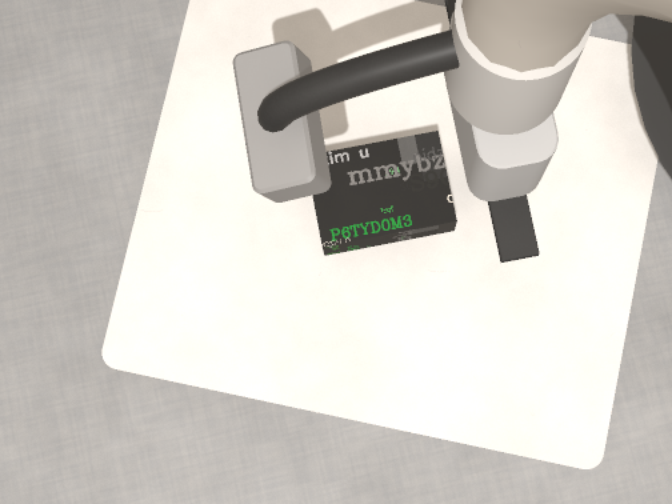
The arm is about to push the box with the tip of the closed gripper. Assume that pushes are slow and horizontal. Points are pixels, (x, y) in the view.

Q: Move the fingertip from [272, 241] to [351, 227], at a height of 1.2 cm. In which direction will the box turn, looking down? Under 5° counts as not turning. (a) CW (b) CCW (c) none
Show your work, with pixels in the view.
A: In the view, it goes mostly right.
The center of mass is at [380, 193].
The push's line passes below the center of mass.
Pushing right, below the center of mass, turns it counterclockwise.
Answer: b
